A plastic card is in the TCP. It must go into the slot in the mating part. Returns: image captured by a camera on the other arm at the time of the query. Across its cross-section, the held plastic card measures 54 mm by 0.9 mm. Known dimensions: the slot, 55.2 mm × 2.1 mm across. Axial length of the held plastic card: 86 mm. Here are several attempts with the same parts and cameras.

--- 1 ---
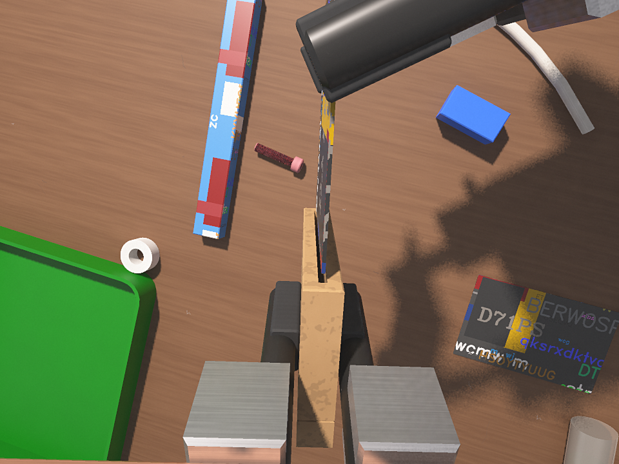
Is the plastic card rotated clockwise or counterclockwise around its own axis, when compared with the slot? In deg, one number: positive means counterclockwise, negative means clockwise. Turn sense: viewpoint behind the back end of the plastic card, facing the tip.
0

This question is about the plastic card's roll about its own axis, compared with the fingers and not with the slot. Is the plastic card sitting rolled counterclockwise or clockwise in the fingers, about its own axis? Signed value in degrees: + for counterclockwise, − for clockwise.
0

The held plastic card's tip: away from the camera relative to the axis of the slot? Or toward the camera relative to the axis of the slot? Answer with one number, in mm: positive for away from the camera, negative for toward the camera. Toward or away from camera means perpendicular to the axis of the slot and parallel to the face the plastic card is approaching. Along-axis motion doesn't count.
0.0
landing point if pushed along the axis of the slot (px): (319, 239)
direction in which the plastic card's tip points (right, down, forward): [-0.04, 0.94, 0.34]

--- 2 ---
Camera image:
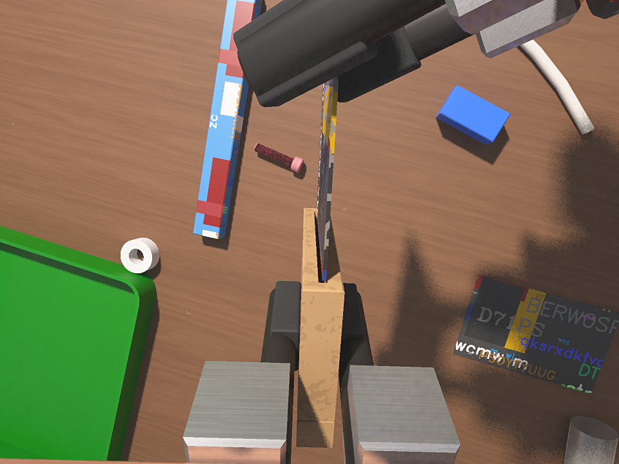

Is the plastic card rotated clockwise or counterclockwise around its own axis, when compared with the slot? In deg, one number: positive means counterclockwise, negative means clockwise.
0

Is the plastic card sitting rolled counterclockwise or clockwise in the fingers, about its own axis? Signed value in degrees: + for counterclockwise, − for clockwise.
25

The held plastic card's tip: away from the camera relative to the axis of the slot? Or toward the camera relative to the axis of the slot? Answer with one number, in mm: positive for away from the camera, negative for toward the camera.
-0.1
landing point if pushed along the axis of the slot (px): (320, 239)
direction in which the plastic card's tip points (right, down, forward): [-0.04, 0.94, 0.34]

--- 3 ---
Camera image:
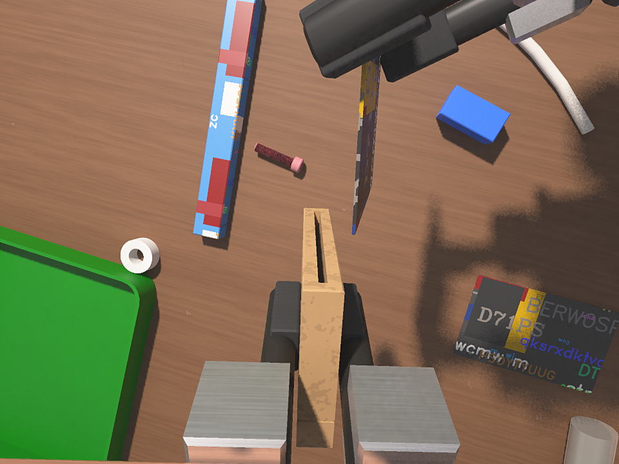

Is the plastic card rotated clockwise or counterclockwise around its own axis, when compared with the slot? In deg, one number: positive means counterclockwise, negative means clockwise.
-13

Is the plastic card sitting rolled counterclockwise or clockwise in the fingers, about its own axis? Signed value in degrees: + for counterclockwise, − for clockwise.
12

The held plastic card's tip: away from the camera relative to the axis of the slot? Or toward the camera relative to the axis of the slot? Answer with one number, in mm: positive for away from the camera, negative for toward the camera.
14.7
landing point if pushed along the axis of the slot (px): (361, 225)
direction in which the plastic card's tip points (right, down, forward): [-0.02, 0.94, 0.33]

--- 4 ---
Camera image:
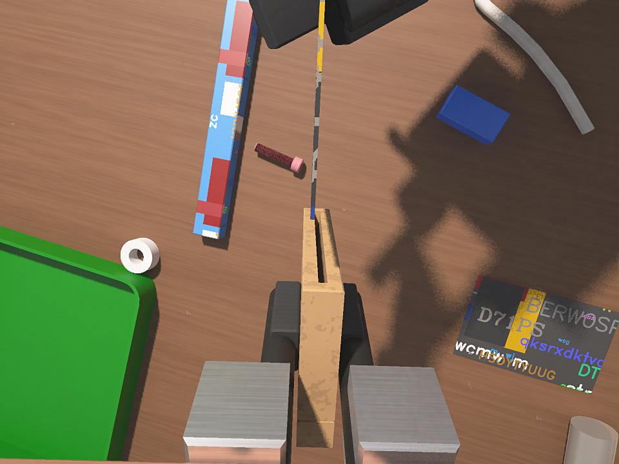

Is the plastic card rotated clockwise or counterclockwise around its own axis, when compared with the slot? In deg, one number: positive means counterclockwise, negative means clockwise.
-1

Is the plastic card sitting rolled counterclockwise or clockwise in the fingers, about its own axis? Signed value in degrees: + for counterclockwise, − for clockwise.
-27

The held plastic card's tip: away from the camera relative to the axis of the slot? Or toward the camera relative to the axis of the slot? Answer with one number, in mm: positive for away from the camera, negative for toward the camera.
-3.5
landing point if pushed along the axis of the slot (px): (310, 243)
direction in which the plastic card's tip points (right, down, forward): [-0.04, 0.96, 0.26]

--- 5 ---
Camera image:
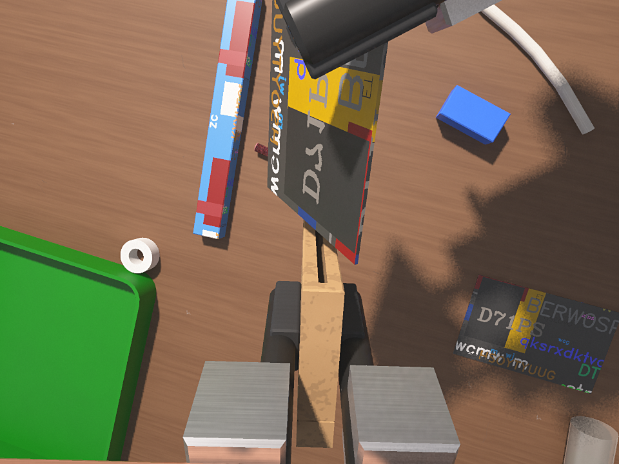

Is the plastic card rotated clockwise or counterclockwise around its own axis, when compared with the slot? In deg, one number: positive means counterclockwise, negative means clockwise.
27

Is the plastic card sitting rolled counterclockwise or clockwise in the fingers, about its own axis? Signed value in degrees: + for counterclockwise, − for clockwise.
27

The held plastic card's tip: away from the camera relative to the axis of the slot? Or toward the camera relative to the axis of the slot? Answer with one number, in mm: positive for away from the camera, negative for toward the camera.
0.1
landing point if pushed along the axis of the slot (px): (303, 238)
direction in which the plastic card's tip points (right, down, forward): [-0.07, 0.90, 0.43]
